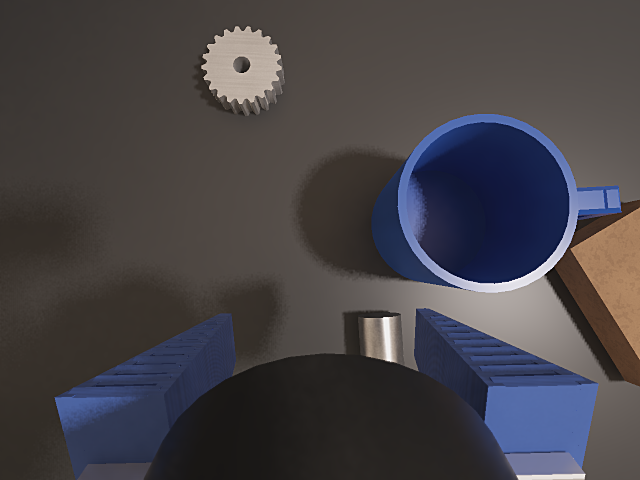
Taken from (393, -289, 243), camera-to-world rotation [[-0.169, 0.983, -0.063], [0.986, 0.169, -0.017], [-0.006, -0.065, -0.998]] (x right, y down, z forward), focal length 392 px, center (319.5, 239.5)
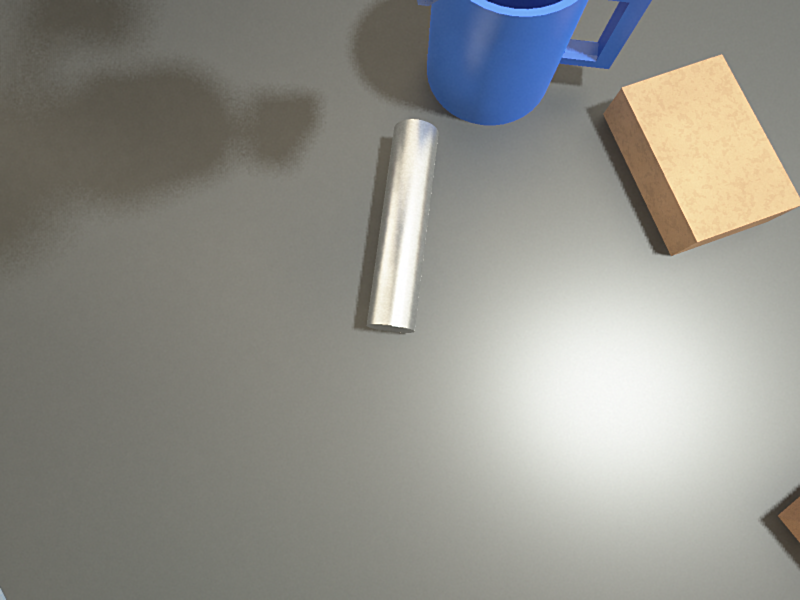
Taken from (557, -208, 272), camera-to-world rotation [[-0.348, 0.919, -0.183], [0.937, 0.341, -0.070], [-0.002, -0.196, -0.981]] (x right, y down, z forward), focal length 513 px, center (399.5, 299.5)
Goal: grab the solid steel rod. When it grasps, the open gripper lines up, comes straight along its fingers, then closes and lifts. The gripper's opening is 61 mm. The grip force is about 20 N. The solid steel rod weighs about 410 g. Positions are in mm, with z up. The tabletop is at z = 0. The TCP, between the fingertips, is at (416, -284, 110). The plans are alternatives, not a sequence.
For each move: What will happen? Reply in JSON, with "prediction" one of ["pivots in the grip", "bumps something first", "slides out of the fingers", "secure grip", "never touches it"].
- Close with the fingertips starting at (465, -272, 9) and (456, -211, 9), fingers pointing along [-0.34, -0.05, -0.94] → {"prediction": "secure grip"}
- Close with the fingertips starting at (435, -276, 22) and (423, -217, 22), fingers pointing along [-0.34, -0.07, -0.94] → {"prediction": "slides out of the fingers"}
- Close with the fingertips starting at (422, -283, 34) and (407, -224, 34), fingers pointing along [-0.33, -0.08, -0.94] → {"prediction": "never touches it"}
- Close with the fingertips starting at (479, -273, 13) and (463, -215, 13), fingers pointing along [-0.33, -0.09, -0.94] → {"prediction": "secure grip"}
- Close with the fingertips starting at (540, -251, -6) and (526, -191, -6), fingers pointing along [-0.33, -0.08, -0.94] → {"prediction": "bumps something first"}
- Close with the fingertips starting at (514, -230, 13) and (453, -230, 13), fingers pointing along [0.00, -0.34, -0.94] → {"prediction": "bumps something first"}
